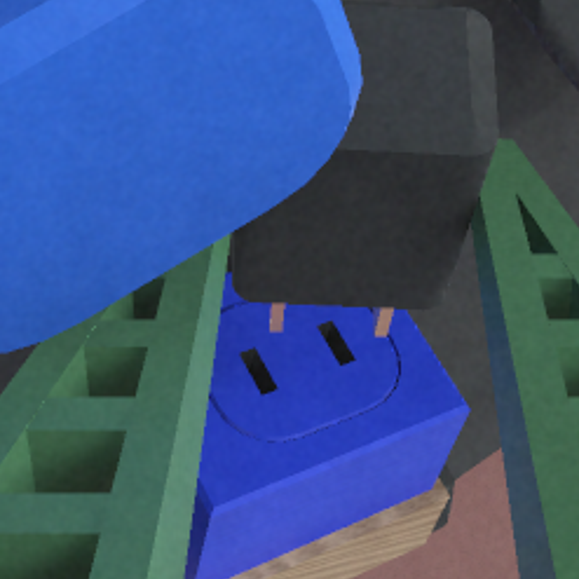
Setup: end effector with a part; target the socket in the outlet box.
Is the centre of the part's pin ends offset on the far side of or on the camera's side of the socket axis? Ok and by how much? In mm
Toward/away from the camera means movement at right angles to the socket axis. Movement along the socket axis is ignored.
Camera's side, 10.7 mm
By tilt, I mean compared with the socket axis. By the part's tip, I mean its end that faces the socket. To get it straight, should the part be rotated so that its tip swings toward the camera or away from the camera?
Toward the camera
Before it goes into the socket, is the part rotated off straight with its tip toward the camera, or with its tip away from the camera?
It's rotated with its tip away from the camera.
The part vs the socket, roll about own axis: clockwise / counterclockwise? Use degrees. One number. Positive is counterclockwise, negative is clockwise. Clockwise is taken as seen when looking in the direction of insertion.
-28
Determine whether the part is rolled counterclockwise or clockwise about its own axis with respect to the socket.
Clockwise
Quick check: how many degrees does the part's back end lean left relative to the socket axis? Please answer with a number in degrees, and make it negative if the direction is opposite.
4
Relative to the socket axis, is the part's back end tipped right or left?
Left
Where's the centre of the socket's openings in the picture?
x=297, y=356
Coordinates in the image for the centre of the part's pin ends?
x=328, y=311
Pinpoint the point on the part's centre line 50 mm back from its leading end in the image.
x=367, y=71
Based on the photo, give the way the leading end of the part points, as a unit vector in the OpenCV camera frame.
[-0.09, 0.54, 0.84]
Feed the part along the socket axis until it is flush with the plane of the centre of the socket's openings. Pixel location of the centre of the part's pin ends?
x=293, y=423
